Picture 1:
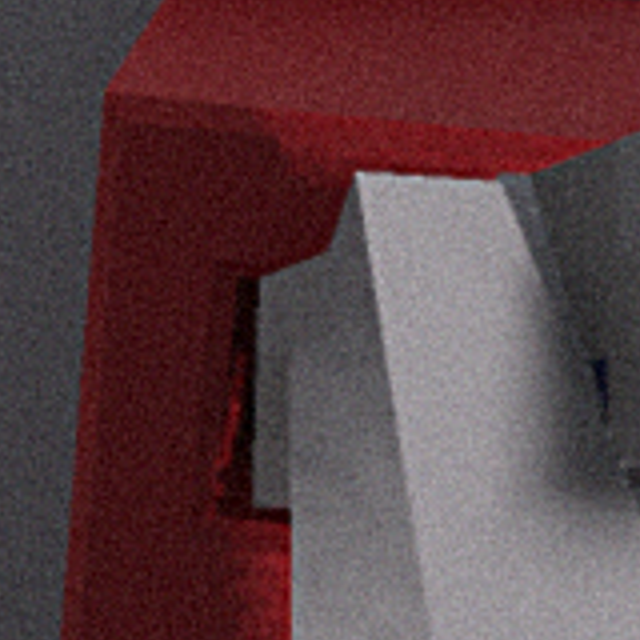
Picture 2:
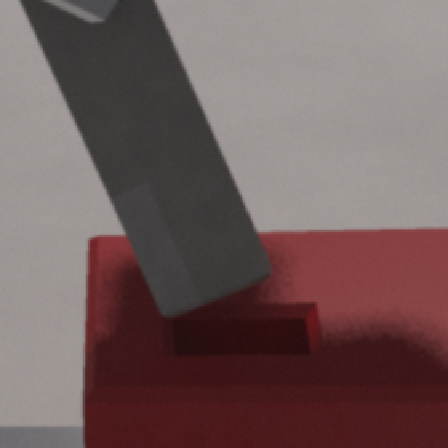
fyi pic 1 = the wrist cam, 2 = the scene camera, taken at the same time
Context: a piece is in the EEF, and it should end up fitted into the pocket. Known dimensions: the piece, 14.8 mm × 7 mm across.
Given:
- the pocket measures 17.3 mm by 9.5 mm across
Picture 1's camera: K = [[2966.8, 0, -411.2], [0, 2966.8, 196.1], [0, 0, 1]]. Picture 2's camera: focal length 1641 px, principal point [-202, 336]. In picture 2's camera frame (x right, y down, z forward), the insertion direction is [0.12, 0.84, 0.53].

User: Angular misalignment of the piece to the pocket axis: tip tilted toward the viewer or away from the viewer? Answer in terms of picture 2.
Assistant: Toward
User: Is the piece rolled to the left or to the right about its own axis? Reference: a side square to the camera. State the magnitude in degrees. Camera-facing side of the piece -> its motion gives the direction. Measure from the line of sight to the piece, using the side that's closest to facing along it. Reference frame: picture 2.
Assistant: 5° left
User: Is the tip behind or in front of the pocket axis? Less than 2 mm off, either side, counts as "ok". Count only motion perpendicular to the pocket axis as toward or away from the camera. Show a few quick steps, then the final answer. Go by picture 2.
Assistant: Picture 2: tip at [218, 293], pocket at [241, 328]
Picture 1: tip at [306, 396], pocket at [295, 412]
Let g be the gap along the axis, d the offset away from picture 2's camera, and s the offset to the right in picture 2
s ≈ -2.9 mm
In picture 2 it looks 4.5 mm out along the axis: 0.84 g + 0.54 d = 4.5
In picture 1 it looks 0.4 mm across the axis (right is positive): 1.0 d + 0.06 s = 0.4
Solving: g = 5.0 mm, d = 0.6 mm
Final answer: ok
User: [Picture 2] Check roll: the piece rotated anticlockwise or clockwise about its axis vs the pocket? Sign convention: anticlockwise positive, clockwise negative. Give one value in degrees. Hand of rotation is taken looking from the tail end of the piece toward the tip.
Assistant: 1
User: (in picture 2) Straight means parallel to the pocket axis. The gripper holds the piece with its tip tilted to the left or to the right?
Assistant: The tip is tilted to the right.
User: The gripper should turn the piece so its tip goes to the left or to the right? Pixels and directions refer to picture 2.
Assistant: So the tip goes to the left.
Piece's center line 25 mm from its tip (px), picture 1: [433, 366]
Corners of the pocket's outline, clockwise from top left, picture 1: [235, 281], [381, 298], [355, 542], [212, 523]
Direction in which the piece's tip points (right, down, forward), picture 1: [-0.05, 0.13, 0.99]
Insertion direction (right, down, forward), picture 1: [0.29, -0.24, 0.92]
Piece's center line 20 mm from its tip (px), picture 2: [157, 155]
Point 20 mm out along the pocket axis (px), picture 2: [245, 194]
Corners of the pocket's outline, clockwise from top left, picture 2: [173, 310], [306, 308], [312, 348], [174, 349]
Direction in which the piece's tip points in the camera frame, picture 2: [0.43, 0.89, 0.13]
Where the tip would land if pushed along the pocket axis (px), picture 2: [218, 325]
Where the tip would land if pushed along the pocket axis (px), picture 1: [311, 373]
